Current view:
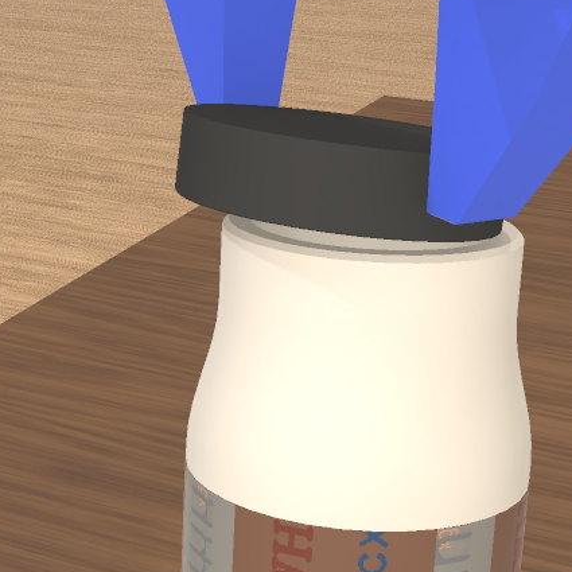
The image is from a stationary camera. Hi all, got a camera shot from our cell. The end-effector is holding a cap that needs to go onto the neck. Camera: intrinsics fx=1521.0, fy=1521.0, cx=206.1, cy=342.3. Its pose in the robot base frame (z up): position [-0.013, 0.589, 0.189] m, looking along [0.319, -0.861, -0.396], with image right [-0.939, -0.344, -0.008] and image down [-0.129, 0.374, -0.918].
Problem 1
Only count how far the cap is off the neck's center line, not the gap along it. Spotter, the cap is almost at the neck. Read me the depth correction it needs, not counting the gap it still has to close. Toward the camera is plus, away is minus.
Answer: -2.5 mm
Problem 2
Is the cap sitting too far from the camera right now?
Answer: No
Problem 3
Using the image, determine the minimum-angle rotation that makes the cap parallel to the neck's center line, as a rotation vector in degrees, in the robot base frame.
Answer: [-4, 4, 0]
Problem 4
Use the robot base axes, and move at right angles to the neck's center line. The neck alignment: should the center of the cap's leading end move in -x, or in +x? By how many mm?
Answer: -x, 5.6 mm
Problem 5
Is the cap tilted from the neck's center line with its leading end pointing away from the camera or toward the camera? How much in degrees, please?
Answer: toward, 2.9°
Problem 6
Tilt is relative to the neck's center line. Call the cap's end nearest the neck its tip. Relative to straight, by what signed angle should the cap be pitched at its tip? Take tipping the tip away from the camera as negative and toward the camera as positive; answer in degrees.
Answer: -2.9°
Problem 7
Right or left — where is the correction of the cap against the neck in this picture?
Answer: Right
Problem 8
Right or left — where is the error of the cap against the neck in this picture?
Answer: Left
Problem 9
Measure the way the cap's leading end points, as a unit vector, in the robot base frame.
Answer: [0.06, 0.20, -0.98]
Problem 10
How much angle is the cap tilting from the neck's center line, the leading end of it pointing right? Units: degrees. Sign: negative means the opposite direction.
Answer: -4.4
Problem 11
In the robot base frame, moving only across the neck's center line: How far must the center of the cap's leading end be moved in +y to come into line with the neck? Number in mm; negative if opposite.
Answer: -3.9
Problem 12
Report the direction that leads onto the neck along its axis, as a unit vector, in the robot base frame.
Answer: [0.00, 0.13, -0.99]
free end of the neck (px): (372, 222)
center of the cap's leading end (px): (337, 208)
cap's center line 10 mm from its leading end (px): (345, 151)
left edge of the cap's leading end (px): (176, 186)
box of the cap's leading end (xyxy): [175, 179, 501, 242]
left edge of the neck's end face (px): (229, 214)
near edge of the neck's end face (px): (372, 254)
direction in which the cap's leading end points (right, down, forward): [-0.12, 0.96, 0.24]
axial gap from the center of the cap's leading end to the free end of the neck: 2.7 mm
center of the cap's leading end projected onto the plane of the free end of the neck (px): (336, 223)
